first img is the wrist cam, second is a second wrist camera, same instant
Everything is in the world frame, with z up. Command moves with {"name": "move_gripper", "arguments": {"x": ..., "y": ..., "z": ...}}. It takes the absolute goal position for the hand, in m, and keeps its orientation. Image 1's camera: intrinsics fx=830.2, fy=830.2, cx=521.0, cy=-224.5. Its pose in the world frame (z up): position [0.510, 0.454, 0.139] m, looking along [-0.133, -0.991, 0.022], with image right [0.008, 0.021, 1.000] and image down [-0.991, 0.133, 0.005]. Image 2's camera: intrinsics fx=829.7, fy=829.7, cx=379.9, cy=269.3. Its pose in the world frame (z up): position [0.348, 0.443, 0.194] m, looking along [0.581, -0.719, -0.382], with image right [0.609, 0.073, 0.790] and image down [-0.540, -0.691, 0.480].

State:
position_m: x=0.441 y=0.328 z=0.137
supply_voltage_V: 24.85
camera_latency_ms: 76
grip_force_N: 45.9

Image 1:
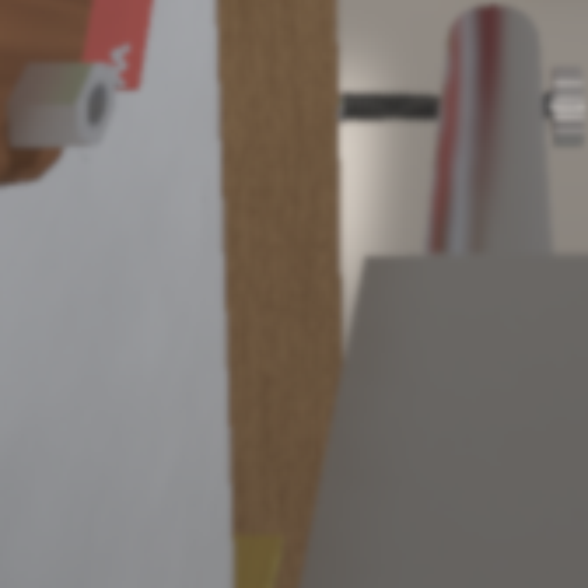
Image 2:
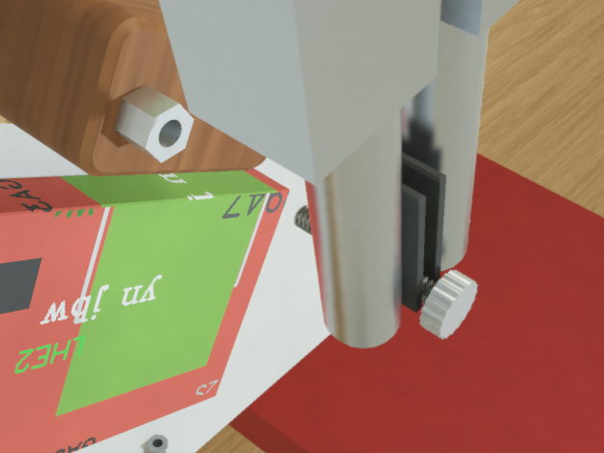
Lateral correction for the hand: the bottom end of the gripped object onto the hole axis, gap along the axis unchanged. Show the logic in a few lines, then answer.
Now at x=0.441 y=0.328 z=0.137
Move by x=0.001 y=0.000 z=0.000
x: 0.441 + 0.001 = 0.442
y: 0.328 + 0.000 = 0.328
z: 0.137 + 0.000 = 0.137
Answer: {"name": "move_gripper", "arguments": {"x": 0.442, "y": 0.328, "z": 0.137}}
